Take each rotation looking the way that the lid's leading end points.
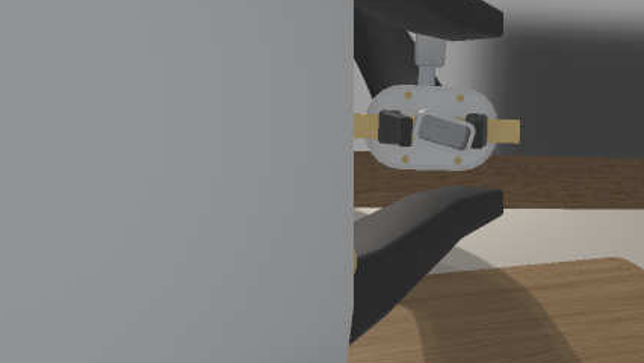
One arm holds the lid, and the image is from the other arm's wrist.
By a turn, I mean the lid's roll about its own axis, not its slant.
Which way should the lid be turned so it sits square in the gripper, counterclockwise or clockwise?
clockwise
